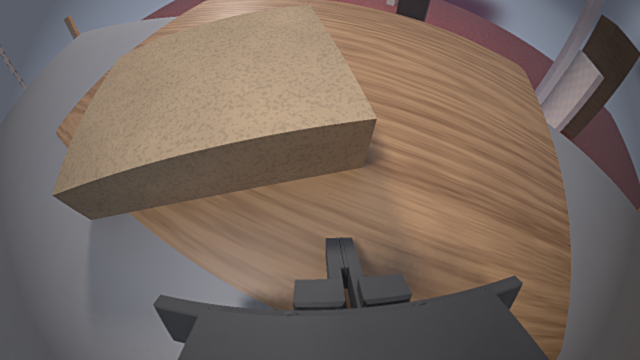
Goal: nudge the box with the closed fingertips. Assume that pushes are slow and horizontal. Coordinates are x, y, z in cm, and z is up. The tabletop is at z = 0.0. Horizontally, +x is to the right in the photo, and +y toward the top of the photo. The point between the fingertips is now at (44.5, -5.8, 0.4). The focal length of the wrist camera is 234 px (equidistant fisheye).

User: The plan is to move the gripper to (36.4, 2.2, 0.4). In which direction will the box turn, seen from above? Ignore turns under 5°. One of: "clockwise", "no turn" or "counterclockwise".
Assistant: no turn
